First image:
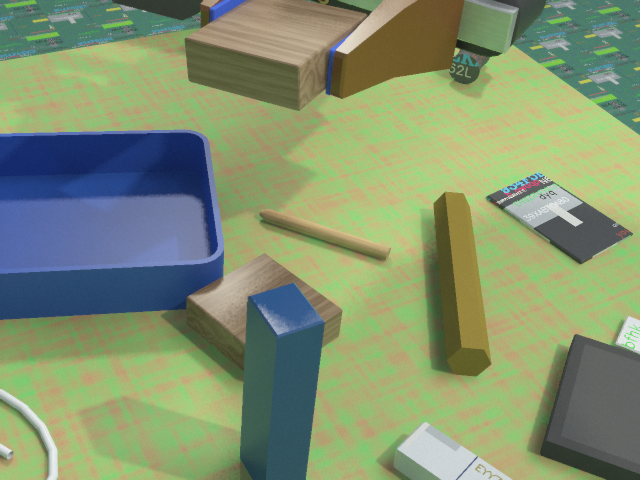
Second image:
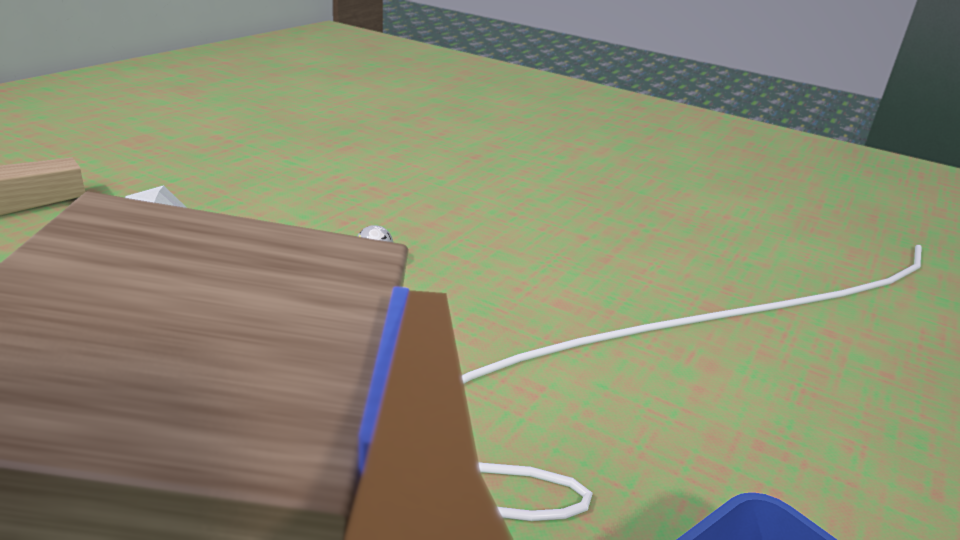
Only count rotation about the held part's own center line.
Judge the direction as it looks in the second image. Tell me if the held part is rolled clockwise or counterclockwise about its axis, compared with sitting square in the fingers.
clockwise

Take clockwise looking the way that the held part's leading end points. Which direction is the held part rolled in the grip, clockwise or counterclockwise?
clockwise
